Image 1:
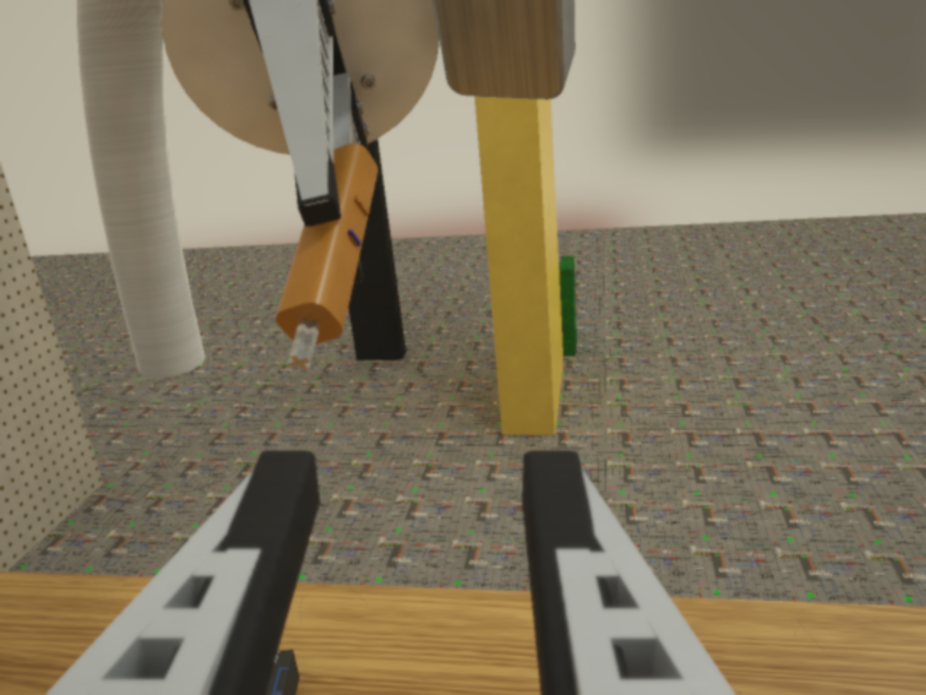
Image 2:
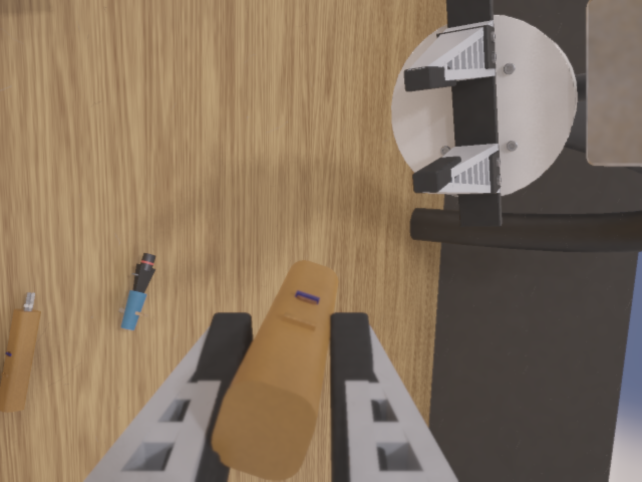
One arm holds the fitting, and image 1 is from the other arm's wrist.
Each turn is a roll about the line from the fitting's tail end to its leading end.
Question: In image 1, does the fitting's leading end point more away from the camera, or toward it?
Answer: toward
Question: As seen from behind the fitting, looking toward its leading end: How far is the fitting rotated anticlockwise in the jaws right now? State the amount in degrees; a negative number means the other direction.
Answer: -18
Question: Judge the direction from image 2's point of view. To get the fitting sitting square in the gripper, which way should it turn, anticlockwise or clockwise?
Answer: anticlockwise
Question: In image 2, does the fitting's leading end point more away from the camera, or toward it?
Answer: away
